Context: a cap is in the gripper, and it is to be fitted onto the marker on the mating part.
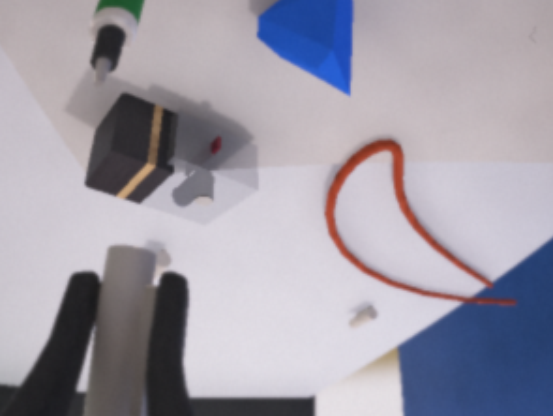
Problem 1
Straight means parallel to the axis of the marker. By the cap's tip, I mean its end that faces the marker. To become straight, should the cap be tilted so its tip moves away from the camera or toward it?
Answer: It should be tilted so its tip moves away from the camera.
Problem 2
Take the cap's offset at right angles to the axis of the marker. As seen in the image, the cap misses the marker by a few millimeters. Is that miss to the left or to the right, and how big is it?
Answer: To the right, 12.6 mm
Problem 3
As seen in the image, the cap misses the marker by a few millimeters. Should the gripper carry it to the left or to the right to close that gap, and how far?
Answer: To the left, 12.6 mm
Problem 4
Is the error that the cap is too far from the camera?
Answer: Yes
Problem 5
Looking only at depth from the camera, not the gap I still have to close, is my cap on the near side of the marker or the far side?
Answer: It's on the far side.
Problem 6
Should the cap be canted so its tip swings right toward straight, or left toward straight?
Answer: Left
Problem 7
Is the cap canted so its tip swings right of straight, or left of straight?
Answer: Right
